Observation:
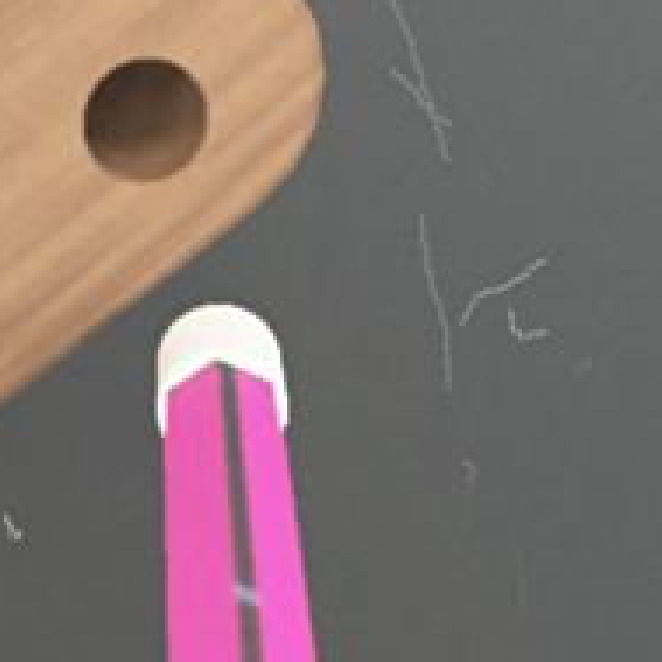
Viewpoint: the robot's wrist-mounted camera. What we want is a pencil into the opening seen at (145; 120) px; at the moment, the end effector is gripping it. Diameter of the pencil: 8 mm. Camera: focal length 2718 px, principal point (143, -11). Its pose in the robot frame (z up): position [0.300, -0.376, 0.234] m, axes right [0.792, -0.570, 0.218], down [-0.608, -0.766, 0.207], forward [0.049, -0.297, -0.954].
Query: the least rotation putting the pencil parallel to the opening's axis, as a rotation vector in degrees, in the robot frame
[8, 10, 0]
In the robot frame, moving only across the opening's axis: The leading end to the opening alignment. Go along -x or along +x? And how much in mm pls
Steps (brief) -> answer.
Move right ≈ -4.0 mm, along [0.81, -0.58, 0.00]
Move down in the image ≈ -15.5 mm, along [-0.58, -0.81, 0.00]
x: -4.0 × 0.81 + -15.5 × -0.58 = 5.7 mm
Final answer: 5.7 mm +x
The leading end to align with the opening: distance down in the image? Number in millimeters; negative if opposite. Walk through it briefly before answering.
Leading end at (218, 359), opening at (145, 120)
Gap along the axis ≈ 3.8 mm
Pushed straight in, it lands at (204, 339)
Its miss has a component of 223.4 px down in the image
Scale that way ≈ 14.41 px/mm
Offset = 223.4 / 14.41 = 15.5 mm
Final answer: -15.5
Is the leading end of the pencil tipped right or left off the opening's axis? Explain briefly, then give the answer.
Leading end at (218, 359)
30 mm back along its center line: (232, 541)
If it were straight, that would be at (350, 541)
The difference has a component of 114.5 px left
At about 17.53 px/mm, that's 114.5 / 17.53 = 6.5 mm
Its tail end leans asin(6.5 / 30) = 13° that way, so its leading end points right
Final answer: Right
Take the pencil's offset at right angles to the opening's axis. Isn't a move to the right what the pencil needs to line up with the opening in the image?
No
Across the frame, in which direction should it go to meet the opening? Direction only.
left
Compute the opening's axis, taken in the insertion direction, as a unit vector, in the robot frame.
[0.00, 0.00, -1.00]
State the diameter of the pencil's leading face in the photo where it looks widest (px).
91
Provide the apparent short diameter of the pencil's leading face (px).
86
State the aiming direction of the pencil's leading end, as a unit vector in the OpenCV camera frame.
[0.00, -0.20, 0.98]
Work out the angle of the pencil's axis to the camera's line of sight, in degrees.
19
